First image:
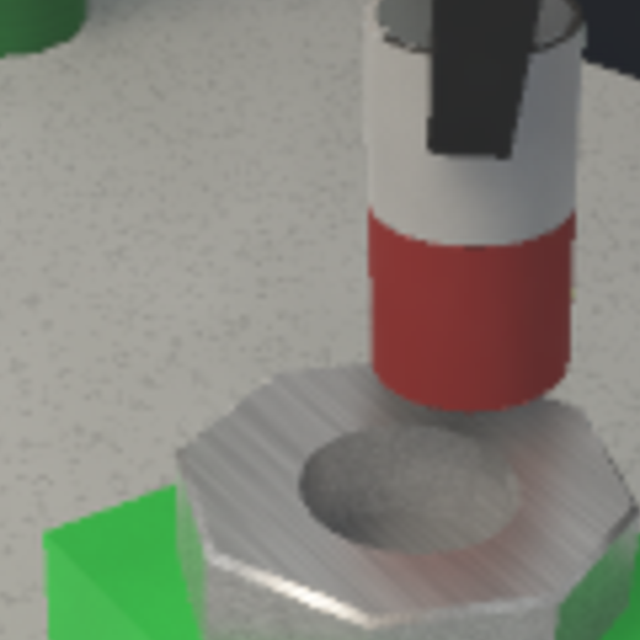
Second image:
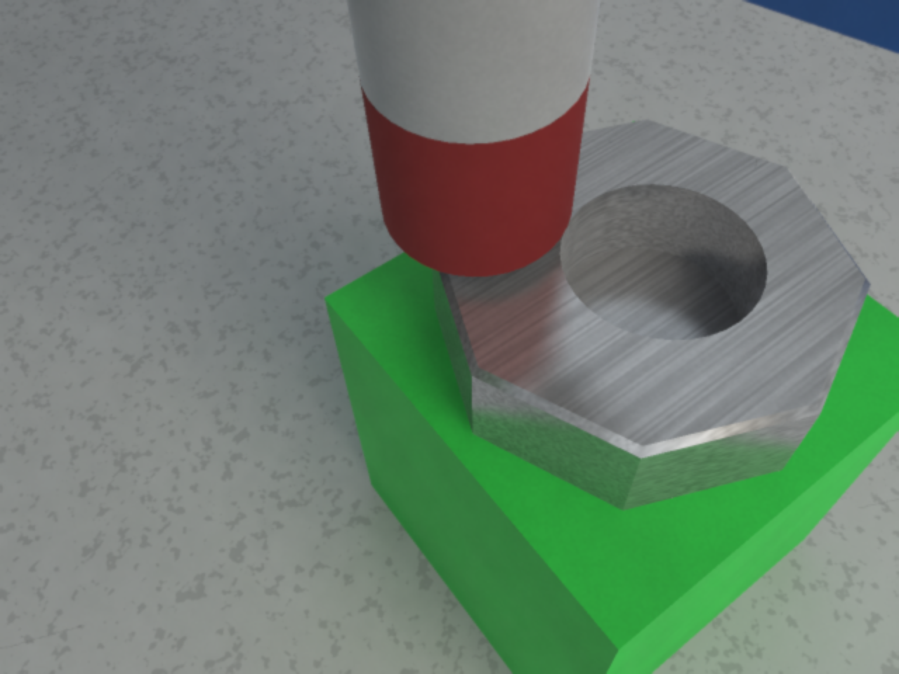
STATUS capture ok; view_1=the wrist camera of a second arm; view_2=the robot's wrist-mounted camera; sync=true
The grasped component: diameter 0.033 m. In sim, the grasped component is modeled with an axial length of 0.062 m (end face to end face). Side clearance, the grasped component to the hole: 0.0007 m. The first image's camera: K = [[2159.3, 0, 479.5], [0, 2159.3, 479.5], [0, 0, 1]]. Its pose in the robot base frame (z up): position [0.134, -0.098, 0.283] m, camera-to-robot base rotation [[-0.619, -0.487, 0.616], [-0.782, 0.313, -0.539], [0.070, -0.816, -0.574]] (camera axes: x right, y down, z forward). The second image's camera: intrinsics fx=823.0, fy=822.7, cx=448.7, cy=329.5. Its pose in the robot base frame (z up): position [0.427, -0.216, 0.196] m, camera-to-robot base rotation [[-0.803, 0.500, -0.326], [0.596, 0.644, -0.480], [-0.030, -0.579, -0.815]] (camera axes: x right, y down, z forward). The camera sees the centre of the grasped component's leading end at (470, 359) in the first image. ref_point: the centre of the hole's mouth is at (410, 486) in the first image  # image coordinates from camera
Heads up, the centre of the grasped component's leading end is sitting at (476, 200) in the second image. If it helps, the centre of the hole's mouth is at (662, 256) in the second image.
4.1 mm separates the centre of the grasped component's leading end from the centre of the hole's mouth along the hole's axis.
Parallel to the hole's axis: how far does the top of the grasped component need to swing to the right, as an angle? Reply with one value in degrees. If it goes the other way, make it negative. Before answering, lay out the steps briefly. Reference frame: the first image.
Tip at (470, 359)
30 mm back along its center line: (471, 197)
If it were straight, that would be at (482, 198)
The difference has a component of 11.1 px to the left
At about 6.33 px/mm, that's 11.1 / 6.33 = 1.8 mm
Its top leans asin(1.8 / 30) = 3° that way, so its tip points to the right
Answer: 3
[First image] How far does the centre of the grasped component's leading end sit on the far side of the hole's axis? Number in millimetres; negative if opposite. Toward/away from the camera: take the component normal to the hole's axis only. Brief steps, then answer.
The first image: tip at (470, 359), hole at (410, 486)
The second image: tip at (476, 200), hole at (662, 256)
Let g be the gap along the axis, d the offset away from the first image's camera, and s the offset to the right in the first image
s ≈ 8.1 mm
In the first image it looks 21.7 mm out along the axis: 0.82 g + 0.58 d - 0.01 s = 21.7
In the second image it looks -32.7 mm across the axis (right is positive): -0.96 d - 0.29 s = -32.7
Solving: g = 4.2 mm, d = 31.6 mm
Answer: 31.6
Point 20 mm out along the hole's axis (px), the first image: (416, 378)
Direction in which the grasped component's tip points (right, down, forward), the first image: [-0.01, 0.82, 0.57]
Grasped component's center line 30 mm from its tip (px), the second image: (474, 60)
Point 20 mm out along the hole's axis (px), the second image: (686, 169)
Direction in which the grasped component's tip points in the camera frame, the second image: [0.04, 0.53, 0.85]
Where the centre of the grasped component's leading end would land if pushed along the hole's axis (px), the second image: (476, 217)
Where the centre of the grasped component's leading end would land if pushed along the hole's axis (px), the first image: (468, 380)
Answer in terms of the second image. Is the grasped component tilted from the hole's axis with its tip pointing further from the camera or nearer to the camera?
Further
